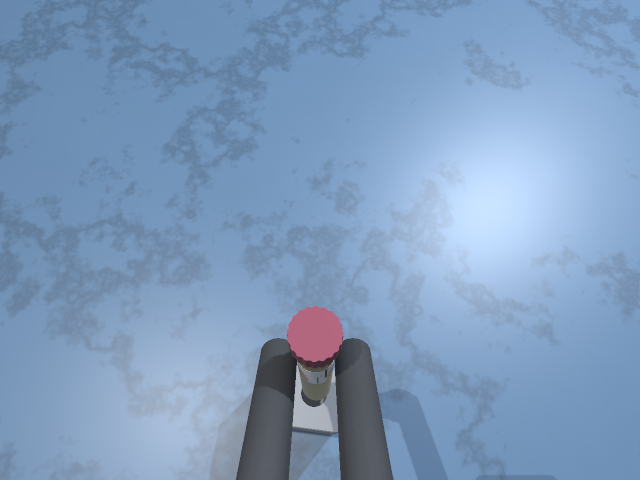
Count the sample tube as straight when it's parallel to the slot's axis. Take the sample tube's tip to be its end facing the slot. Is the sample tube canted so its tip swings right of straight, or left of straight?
Right
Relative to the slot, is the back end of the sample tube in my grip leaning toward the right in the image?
No
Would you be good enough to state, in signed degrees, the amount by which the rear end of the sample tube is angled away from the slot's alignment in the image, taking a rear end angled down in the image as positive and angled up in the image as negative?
-3°
